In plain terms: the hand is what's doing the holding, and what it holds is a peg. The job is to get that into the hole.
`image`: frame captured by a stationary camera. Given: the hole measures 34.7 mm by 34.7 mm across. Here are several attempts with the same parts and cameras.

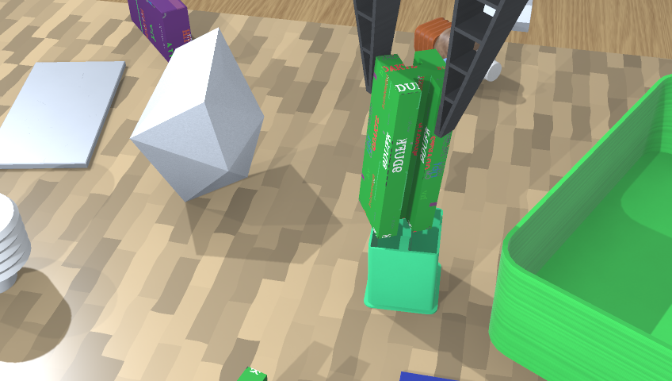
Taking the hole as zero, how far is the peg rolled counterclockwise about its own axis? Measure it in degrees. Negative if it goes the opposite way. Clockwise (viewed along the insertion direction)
27.4

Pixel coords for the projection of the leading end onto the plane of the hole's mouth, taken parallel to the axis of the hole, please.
(394, 222)

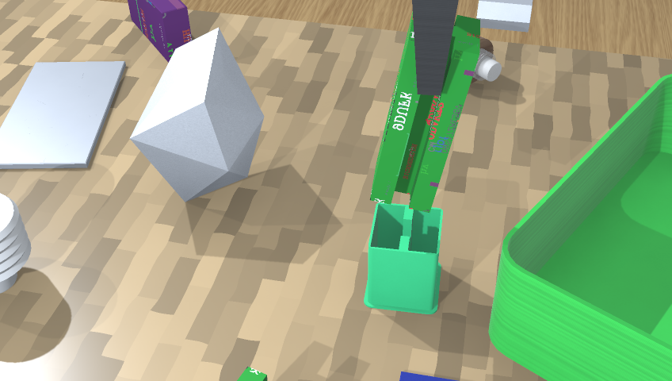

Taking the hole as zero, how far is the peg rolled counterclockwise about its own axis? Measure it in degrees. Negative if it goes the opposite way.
1.1

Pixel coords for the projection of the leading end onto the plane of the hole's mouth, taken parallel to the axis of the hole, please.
(400, 231)

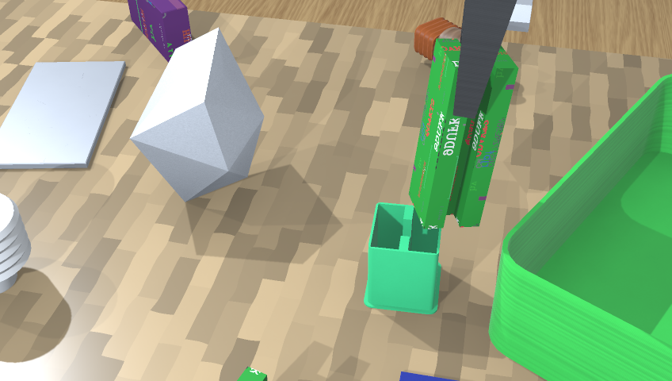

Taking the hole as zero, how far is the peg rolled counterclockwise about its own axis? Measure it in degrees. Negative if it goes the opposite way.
19.9

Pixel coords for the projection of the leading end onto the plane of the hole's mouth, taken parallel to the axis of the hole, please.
(442, 221)
